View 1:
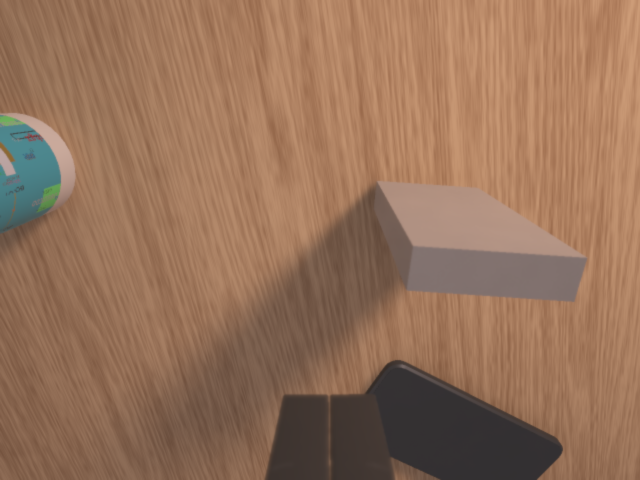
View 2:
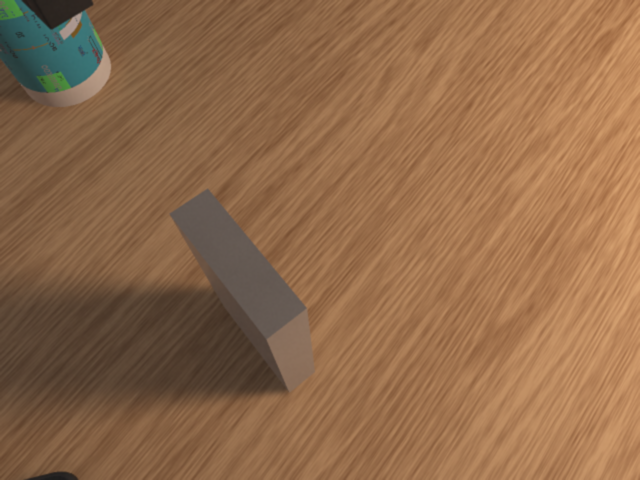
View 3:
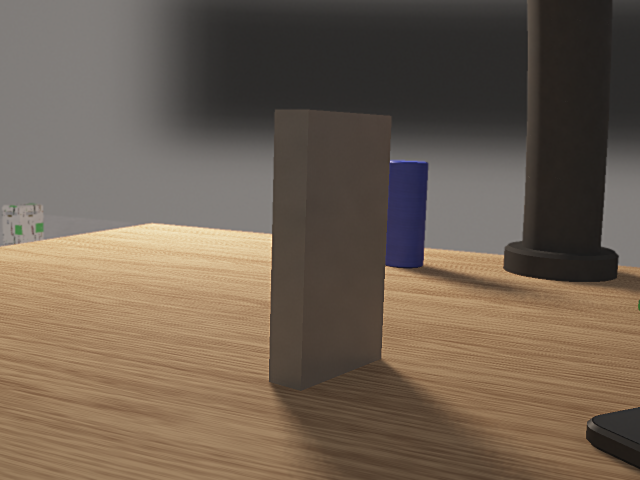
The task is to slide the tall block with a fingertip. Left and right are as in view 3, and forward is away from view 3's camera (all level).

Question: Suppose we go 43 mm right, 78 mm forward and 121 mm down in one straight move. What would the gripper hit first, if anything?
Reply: The tall block
